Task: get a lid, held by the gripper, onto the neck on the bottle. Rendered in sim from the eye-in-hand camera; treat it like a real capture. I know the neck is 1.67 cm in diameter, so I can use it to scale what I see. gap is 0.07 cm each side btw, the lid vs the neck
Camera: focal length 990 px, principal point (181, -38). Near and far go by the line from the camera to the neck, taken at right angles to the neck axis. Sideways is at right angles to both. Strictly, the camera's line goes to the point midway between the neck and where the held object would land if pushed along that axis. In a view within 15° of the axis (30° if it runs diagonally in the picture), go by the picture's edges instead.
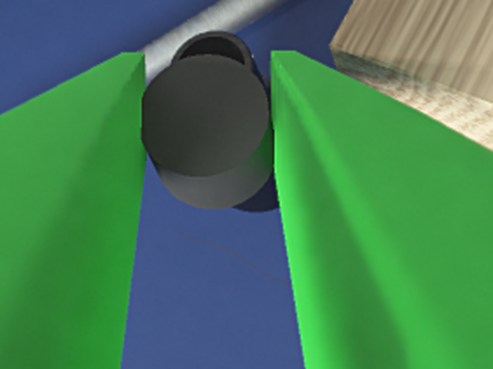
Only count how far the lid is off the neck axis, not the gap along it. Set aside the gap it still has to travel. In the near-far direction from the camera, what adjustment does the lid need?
Move it farther from the camera.

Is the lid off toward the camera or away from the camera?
toward the camera

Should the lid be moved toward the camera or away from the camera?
away from the camera

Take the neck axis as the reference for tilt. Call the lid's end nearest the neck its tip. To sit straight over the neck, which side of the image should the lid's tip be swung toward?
Right

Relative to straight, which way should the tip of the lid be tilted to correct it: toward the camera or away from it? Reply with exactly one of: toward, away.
toward

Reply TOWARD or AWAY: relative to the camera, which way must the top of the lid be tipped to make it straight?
AWAY
